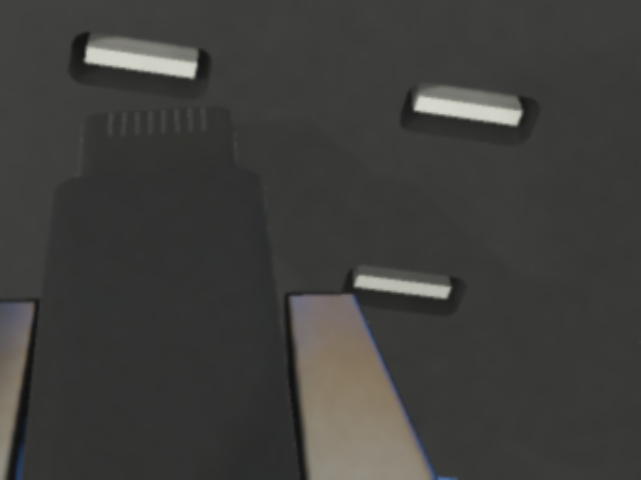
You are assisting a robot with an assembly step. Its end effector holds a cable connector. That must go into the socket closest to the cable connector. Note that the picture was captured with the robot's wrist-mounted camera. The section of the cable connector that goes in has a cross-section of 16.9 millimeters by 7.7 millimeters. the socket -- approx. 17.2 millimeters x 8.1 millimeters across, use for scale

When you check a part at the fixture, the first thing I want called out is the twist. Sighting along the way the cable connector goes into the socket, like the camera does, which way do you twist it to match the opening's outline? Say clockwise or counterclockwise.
clockwise
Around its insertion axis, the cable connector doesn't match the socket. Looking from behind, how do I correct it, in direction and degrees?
Clockwise by 11°
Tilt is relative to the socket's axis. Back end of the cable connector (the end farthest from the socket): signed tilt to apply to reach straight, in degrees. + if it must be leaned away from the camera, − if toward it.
-2°
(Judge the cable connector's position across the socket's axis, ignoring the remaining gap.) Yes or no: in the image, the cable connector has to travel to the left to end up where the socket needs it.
Yes
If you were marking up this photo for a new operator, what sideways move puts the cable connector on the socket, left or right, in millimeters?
Left, 3.1 mm
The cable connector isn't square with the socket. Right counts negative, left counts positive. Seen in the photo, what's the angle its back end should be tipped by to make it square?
5°
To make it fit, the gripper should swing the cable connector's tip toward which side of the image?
Right
